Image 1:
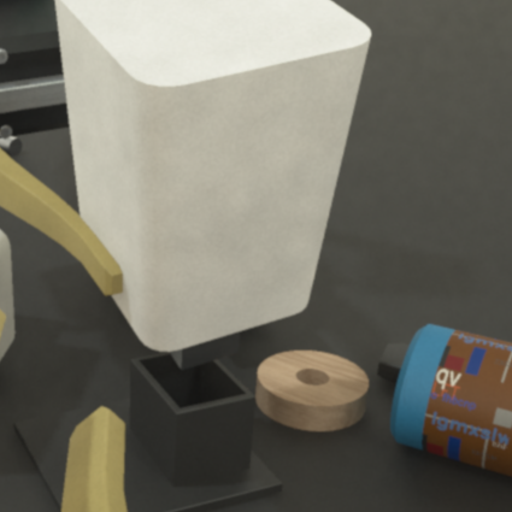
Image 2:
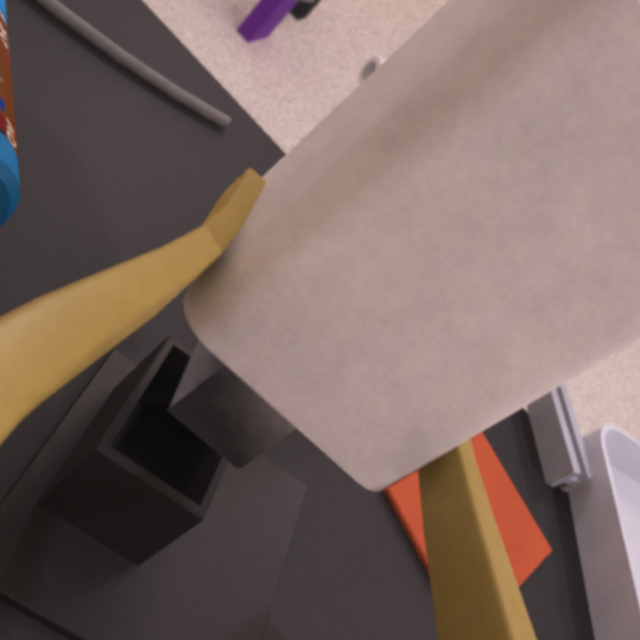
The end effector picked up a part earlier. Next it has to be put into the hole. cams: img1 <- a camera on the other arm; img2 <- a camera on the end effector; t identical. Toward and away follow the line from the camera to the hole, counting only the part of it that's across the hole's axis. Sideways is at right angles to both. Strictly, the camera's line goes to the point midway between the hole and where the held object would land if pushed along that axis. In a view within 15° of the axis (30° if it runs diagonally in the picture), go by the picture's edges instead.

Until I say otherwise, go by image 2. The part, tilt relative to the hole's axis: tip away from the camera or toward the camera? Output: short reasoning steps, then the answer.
Tip at (216, 398)
50 mm back along its center line: (418, 243)
If it were straight, that would be at (390, 253)
The difference has a component of 35.6 px away from the camera
At about 2.82 px/mm, that's 35.6 / 2.82 = 12.6 mm
Its rear end leans asin(12.6 / 50) = 15° that way, so its tip points toward the camera
Answer: Toward
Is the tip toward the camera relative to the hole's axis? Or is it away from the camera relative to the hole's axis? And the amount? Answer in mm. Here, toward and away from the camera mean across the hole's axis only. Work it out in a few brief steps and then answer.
Image 2: tip at (216, 398), hole at (186, 420)
Image 1: tip at (189, 334), hole at (190, 376)
Let g be the gap along the axis, d the offset away from image 2's camera, and s the offset downward in image 2
s ≈ 0.6 mm
In image 2 it looks 6.6 mm out along the axis: 0.65 g + 0.76 d = 6.6
In image 1 it looks 11.8 mm out along the axis: 0.86 g - 0.5 d - 0.08 s = 11.8
Solving: g = 12.6 mm, d = -2.1 mm
Answer: Toward, 2.1 mm
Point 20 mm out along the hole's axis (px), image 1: (193, 314)
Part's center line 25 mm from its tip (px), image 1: (192, 265)
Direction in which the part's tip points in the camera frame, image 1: [0.03, 0.75, 0.67]
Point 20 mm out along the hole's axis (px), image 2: (242, 372)
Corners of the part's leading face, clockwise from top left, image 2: (199, 338), (256, 389), (235, 467), (167, 410)
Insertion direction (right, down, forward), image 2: [-0.67, 0.57, 0.47]
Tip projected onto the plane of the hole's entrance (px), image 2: (181, 427)
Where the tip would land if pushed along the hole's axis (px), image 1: (187, 372)
